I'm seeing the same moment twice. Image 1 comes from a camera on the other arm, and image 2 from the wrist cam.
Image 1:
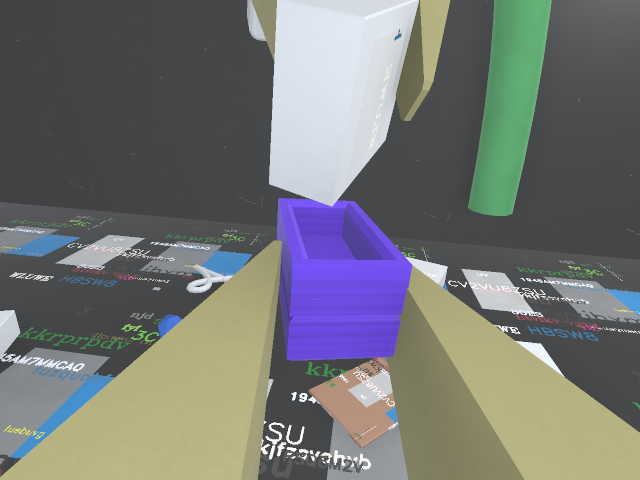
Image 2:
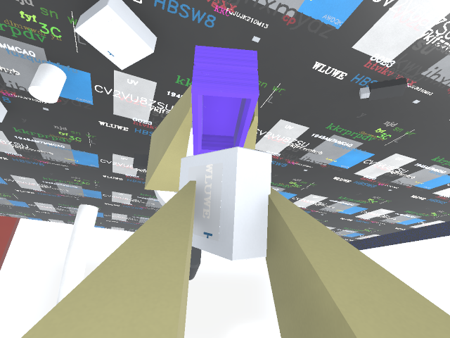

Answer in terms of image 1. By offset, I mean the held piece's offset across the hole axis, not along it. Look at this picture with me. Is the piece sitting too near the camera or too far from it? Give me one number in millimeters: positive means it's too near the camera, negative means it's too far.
-6 mm
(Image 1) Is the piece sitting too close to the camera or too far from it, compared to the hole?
Too far
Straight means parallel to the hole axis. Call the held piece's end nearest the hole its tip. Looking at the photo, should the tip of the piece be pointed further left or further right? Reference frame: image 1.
It should be pointed further right.
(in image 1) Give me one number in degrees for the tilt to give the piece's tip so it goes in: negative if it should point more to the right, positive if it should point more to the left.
-4°
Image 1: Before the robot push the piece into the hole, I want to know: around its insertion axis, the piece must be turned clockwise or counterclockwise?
Counterclockwise
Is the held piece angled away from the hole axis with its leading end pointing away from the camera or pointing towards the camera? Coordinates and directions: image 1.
Away
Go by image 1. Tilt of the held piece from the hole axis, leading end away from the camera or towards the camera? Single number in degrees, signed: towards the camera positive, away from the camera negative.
-19
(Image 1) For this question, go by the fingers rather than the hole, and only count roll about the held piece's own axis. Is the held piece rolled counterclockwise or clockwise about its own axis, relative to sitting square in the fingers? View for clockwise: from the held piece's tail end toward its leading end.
Clockwise
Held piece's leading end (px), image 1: (334, 160)
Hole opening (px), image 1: (331, 224)
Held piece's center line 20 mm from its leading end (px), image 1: (347, 85)
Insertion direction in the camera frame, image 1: [-0.08, 0.93, 0.35]
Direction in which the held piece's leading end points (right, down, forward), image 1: [-0.12, 0.76, 0.64]
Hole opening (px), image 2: (220, 130)
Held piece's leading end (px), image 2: (221, 155)
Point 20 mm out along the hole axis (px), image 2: (219, 169)
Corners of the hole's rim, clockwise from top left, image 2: (202, 97), (246, 101), (233, 153), (201, 152)
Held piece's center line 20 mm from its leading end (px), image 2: (218, 203)
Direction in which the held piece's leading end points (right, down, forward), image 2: [0.05, -0.99, 0.11]
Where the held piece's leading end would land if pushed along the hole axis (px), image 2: (222, 123)
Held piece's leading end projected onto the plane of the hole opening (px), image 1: (329, 217)
